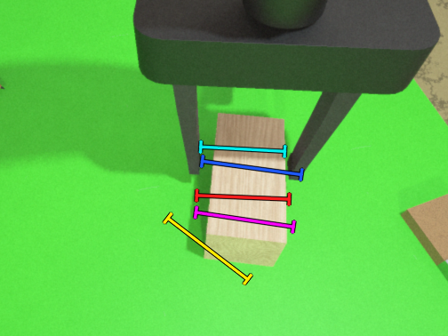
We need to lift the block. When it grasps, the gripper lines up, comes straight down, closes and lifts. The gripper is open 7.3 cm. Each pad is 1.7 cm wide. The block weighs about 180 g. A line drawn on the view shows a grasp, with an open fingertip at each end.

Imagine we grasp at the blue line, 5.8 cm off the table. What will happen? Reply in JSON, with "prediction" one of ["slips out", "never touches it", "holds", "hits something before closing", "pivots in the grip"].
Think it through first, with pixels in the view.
Open fingertips: [202, 161] and [301, 174]
Way in: clear.
Between the pads: nothing. They close 0.6 cm short of it.
Answer: {"prediction": "never touches it"}
